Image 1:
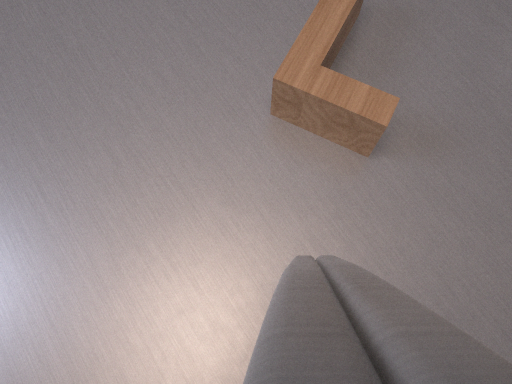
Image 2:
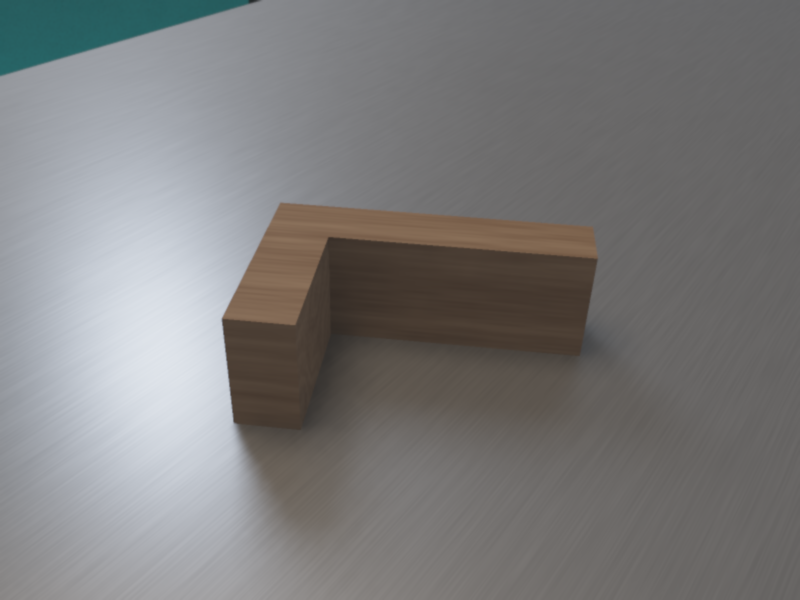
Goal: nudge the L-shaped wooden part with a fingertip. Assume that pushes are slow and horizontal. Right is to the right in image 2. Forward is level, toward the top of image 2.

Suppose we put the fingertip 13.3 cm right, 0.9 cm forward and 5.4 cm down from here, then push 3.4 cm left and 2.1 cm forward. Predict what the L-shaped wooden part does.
It slides, and turns clockwise by about 20° (seen from above).
